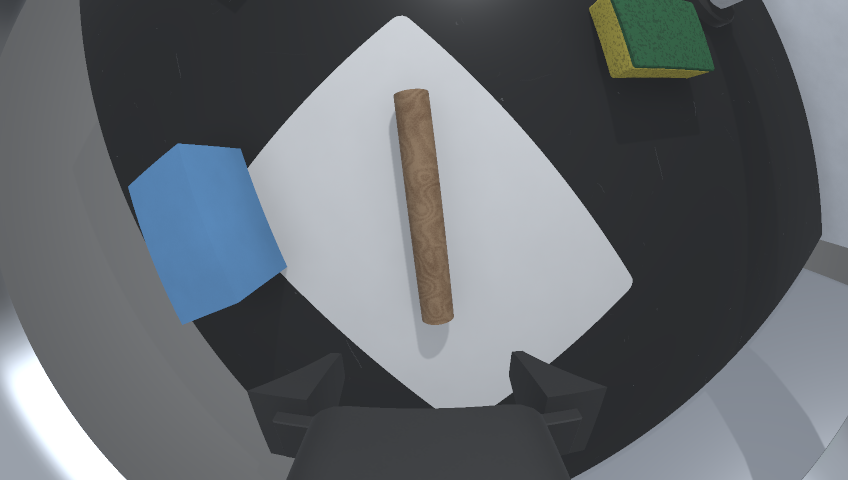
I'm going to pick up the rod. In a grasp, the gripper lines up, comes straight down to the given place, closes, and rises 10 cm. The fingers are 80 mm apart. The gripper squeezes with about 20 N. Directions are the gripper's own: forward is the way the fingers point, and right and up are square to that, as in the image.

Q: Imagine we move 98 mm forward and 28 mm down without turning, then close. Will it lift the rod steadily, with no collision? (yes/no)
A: no

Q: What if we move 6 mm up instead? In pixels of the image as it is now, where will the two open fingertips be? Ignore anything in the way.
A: [341, 354] and [511, 352]

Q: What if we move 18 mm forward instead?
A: [351, 346] and [502, 344]
